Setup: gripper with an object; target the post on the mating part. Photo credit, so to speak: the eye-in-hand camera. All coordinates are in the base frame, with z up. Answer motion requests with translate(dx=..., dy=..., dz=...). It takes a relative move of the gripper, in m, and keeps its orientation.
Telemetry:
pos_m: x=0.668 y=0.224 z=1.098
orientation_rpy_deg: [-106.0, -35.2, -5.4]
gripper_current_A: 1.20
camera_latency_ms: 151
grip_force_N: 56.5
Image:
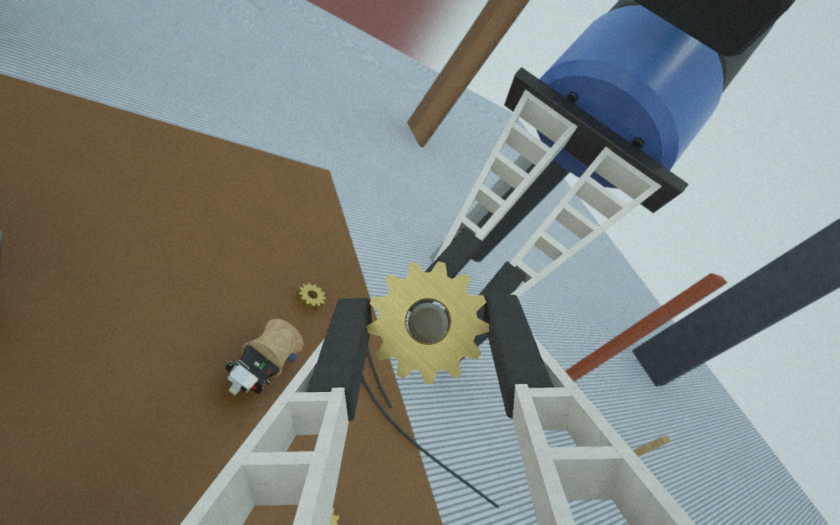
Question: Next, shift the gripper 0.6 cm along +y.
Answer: translate(dx=0.000, dy=0.006, dz=0.000)
